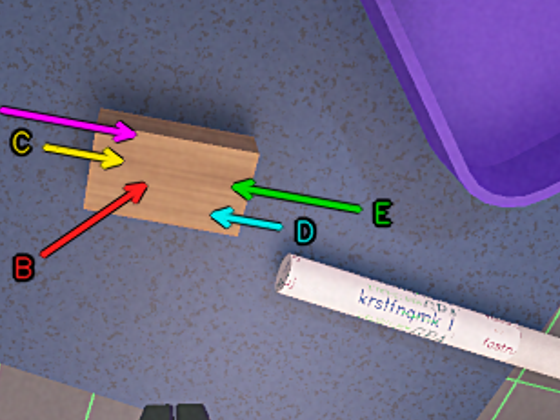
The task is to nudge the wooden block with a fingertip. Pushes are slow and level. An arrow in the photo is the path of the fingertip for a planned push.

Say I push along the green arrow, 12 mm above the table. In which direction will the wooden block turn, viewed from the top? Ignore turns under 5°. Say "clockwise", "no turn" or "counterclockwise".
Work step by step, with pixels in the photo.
The push goes from (358, 209) to (236, 186).
In the photo, it goes mostly left.
The center of mass is at (169, 172).
The push's line passes through the center of mass.
Pushing left, through the center of mass, slides it with almost no turn.
Answer: no turn
